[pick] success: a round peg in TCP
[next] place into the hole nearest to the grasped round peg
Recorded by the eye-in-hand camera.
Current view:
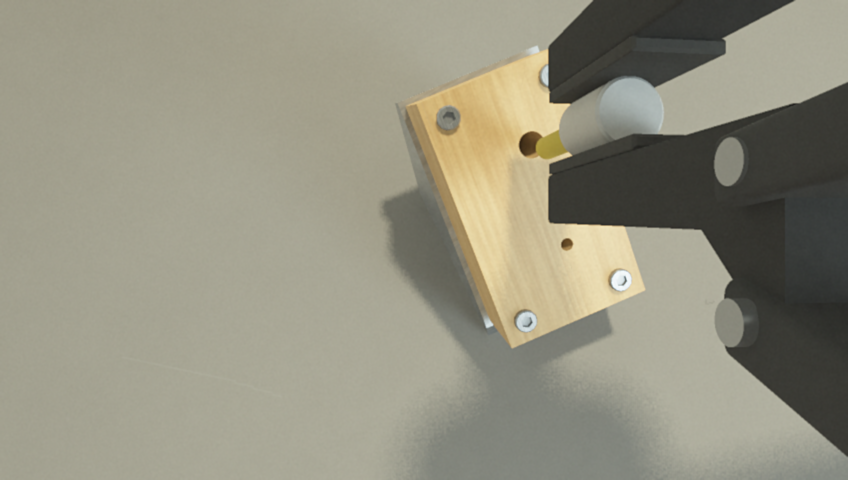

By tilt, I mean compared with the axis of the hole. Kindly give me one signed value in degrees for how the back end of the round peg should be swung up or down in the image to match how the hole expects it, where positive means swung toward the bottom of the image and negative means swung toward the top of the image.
+10°
